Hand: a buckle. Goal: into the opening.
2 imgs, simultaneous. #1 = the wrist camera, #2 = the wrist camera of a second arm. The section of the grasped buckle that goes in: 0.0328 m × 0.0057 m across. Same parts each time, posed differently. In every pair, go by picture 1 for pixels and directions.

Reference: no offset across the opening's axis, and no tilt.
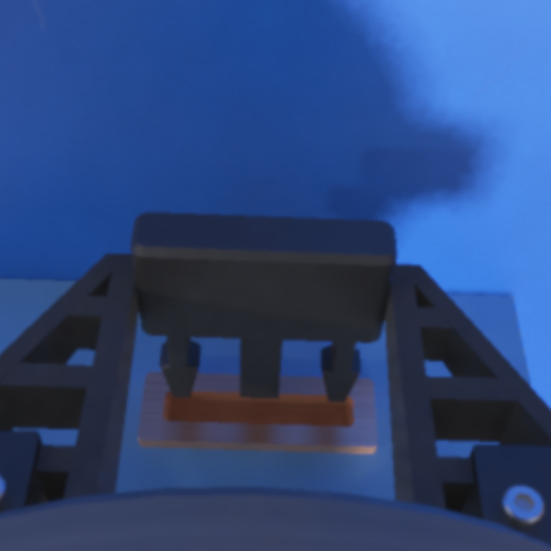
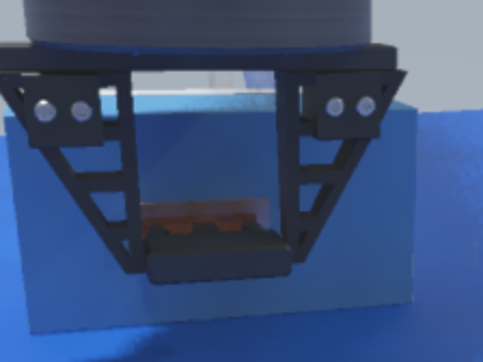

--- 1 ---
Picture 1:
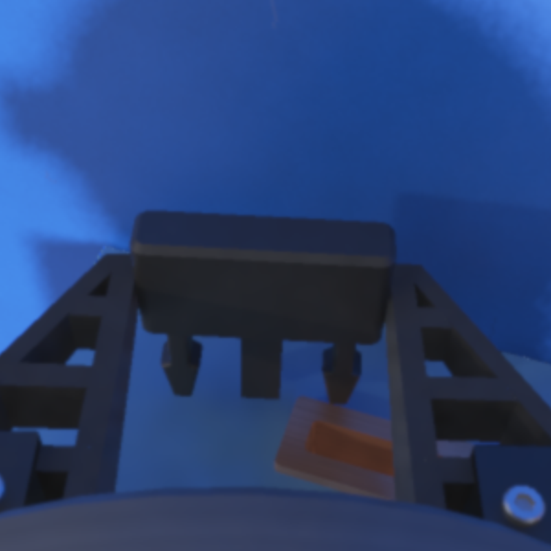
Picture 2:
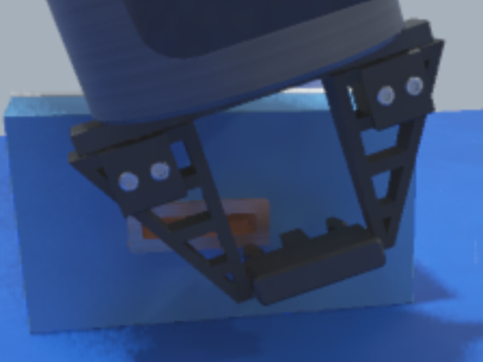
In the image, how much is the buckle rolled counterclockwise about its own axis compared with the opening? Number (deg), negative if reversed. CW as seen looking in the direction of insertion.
+15

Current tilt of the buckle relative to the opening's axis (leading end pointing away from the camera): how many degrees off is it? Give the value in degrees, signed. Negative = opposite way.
0
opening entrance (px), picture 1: (405, 462)

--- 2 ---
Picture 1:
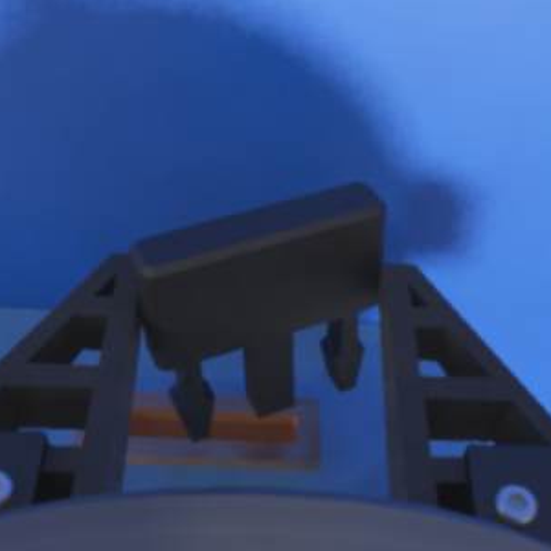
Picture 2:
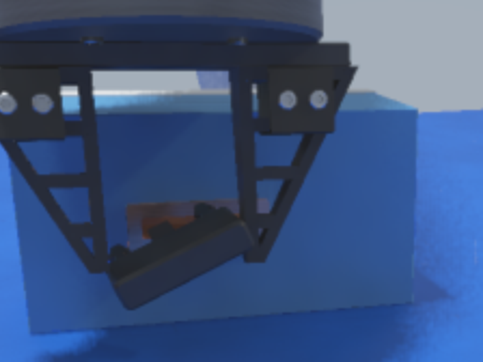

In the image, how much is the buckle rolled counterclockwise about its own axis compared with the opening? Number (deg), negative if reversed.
+23

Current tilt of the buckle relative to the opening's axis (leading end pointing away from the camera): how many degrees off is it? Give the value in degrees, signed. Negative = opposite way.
0
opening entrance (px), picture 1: (199, 424)

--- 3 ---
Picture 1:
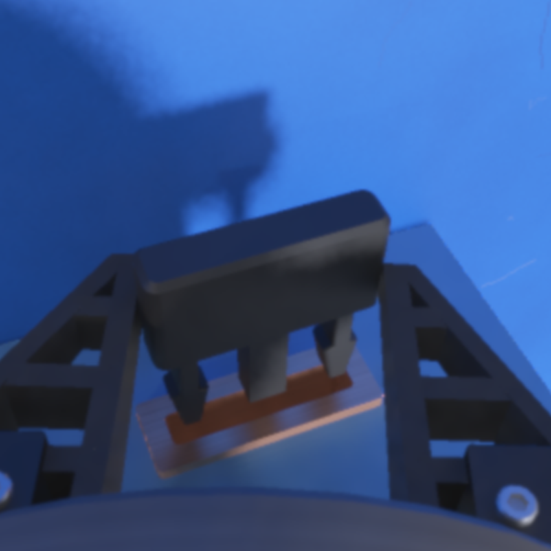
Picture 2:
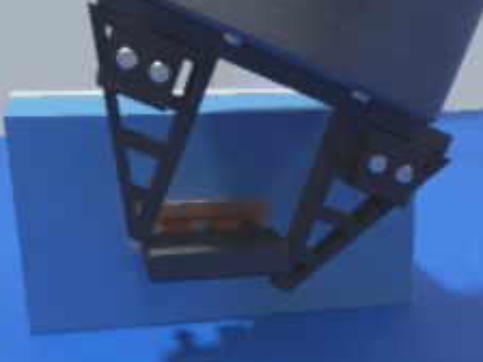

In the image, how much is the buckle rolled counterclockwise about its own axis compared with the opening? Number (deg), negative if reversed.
0

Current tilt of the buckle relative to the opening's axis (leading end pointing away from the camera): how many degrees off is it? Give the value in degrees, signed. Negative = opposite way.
0
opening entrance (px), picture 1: (260, 400)

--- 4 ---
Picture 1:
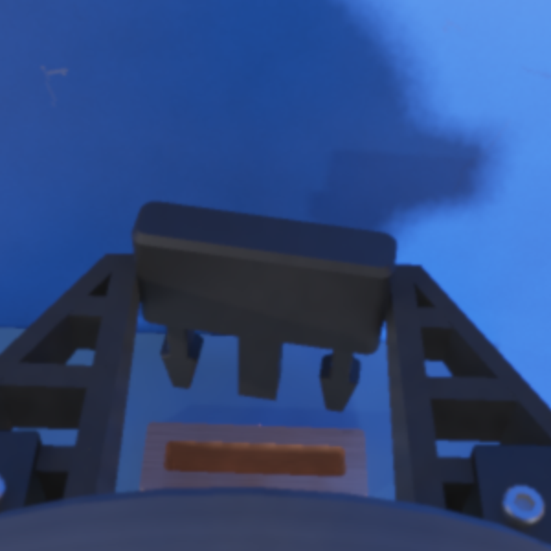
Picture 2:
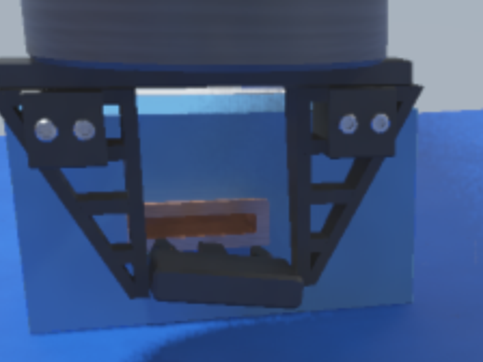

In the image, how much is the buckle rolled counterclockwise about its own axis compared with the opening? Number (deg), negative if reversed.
-8

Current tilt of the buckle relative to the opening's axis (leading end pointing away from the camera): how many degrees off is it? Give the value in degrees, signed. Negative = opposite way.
0
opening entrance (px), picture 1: (255, 458)

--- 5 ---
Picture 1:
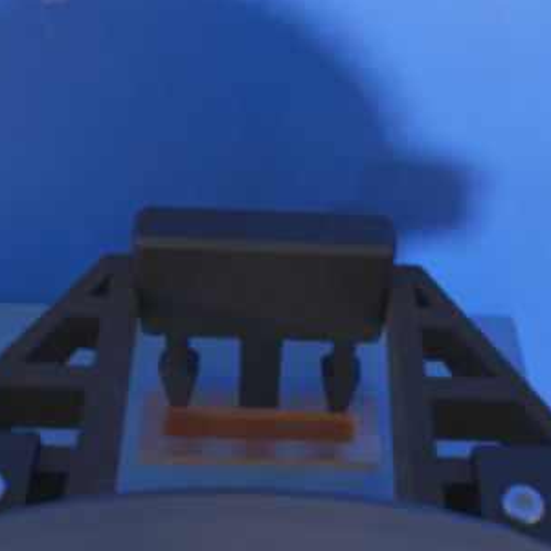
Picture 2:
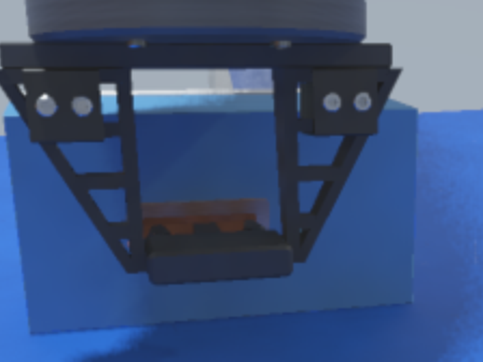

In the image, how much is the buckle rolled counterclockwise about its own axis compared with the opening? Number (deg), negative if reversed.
0

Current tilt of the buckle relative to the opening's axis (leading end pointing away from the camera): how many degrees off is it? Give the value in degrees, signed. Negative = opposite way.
0
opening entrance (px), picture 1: (259, 424)
